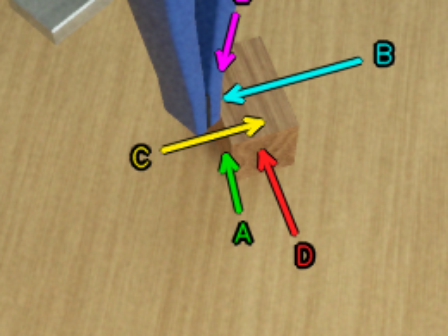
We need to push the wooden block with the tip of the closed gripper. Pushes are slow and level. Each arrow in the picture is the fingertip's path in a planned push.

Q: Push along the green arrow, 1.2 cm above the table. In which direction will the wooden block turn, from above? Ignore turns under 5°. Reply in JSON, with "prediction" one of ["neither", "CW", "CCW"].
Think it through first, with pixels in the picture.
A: The push goes from (238, 210) to (226, 156).
In the picture, it goes mostly up.
The center of mass is at (246, 109). Projected to the push's height, it's at (245, 116).
The push's line passes left of the center of mass.
Pushing up, left of the center of mass, turns it clockwise.
Answer: {"prediction": "CW"}
